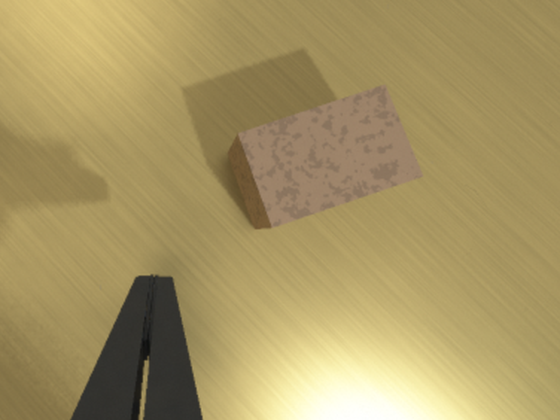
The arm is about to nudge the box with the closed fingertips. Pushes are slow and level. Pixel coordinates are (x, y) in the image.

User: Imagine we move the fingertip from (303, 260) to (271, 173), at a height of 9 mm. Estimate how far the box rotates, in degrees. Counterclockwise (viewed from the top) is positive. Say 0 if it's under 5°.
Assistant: -32
